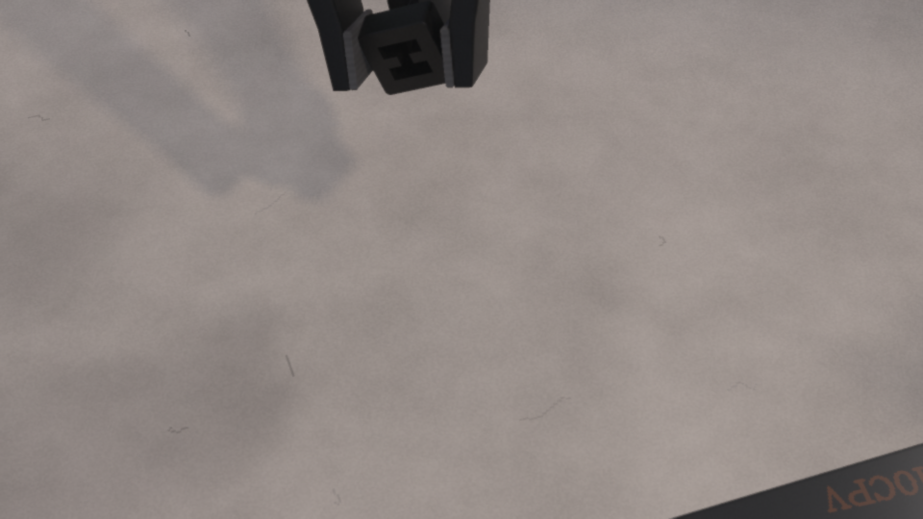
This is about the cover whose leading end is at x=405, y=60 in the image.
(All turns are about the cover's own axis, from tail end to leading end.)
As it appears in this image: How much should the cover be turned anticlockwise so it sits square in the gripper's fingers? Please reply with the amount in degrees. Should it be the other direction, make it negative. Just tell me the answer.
-14

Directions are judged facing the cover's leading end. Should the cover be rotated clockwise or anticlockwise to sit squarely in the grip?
clockwise

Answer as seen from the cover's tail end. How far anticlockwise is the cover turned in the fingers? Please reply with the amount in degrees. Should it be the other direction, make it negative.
-14
